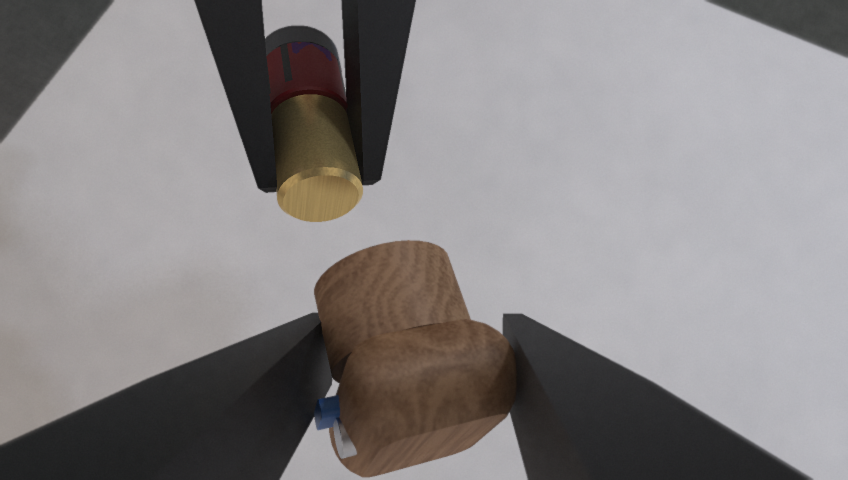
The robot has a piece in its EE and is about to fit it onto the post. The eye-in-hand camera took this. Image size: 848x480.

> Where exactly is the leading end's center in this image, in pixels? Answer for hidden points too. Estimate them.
[382, 277]
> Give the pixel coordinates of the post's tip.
[321, 199]
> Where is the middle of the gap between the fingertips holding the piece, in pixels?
[417, 347]
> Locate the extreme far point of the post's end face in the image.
[326, 221]
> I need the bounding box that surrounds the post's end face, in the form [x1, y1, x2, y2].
[283, 175, 358, 222]
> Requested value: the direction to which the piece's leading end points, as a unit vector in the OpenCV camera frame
[-0.29, -0.83, 0.48]
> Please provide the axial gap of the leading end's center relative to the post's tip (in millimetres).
21.5 mm
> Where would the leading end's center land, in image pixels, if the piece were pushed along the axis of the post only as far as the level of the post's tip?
[367, 206]
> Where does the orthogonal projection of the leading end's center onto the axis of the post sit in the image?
[333, 274]
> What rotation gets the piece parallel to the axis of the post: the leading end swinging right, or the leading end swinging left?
right
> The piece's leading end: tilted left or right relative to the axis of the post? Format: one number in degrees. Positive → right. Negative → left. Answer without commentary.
-3
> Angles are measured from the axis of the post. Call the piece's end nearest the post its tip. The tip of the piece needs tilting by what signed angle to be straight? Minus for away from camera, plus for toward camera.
-3°
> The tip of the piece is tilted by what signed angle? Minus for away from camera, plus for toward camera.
+3°
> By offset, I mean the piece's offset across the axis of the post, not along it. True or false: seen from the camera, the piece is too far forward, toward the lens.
False
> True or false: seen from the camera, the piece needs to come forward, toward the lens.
True
